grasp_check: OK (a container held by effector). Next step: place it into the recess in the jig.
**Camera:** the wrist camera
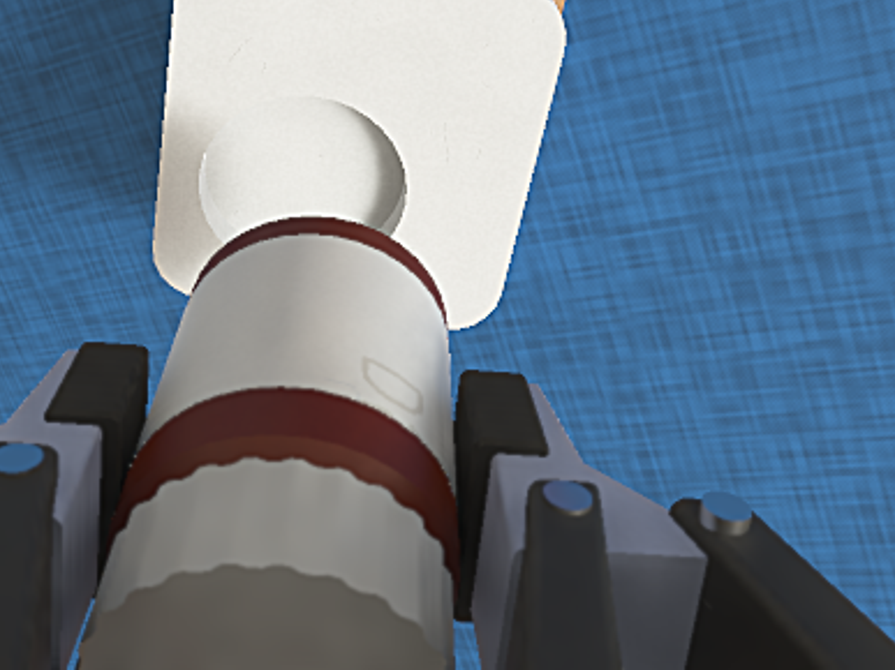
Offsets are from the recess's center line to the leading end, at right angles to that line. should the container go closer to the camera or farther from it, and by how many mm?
farther from the camera, 4.6 mm
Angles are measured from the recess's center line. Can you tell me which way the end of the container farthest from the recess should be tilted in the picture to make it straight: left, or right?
Right
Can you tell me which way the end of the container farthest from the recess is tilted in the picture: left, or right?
Left
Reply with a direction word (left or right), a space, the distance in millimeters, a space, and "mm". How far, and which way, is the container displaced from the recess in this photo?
right 4.4 mm
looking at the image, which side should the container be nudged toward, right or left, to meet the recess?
left
